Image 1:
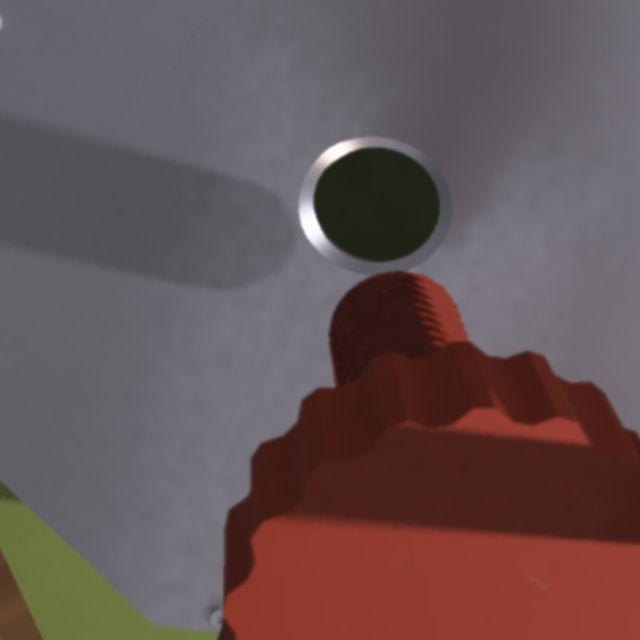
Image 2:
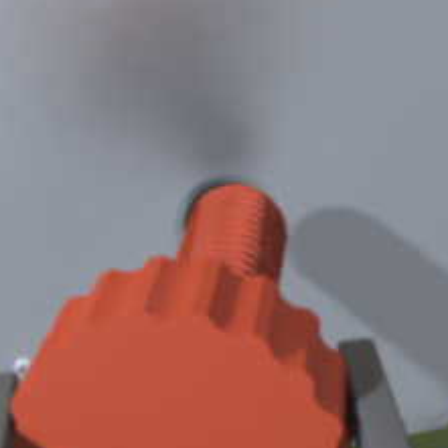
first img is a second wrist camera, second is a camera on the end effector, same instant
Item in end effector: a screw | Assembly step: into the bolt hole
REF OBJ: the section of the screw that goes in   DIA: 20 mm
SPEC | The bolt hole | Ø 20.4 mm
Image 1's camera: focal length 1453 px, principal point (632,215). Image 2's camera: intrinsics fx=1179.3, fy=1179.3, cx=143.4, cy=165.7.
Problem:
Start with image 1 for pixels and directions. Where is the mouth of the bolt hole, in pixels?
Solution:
(376,207)
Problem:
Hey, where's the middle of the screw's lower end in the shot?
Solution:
(394,330)
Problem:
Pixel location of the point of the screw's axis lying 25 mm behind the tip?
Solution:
(412,402)
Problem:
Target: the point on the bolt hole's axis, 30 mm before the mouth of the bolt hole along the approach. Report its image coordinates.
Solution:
(358,292)
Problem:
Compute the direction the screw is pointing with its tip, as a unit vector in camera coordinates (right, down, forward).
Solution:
[-0.25, -0.31, 0.92]
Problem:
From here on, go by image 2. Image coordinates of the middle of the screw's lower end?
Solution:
(238,228)
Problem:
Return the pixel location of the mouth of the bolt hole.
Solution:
(229,226)
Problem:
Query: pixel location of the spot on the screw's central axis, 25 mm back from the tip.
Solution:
(222,287)
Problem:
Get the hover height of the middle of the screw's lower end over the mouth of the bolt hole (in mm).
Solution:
24.0
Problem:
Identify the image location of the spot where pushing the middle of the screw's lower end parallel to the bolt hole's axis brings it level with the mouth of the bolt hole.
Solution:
(229,183)
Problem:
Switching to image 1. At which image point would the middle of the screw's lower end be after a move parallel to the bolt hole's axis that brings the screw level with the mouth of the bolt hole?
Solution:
(404,260)
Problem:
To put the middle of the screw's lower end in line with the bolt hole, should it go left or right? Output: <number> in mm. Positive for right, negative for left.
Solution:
-6.0
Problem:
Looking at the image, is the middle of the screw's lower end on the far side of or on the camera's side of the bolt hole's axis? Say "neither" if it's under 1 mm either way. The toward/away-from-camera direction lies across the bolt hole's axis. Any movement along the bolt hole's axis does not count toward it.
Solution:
far side
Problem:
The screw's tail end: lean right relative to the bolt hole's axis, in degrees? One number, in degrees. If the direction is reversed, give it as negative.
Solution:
9
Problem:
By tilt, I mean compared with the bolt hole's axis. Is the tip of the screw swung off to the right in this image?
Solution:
No.
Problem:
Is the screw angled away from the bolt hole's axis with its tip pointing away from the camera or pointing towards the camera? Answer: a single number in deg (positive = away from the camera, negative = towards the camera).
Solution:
7
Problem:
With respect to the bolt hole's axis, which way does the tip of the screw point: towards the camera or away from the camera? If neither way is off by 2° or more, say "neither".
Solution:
away
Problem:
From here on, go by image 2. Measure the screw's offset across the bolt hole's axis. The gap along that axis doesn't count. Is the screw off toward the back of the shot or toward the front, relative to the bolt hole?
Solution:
Toward the front
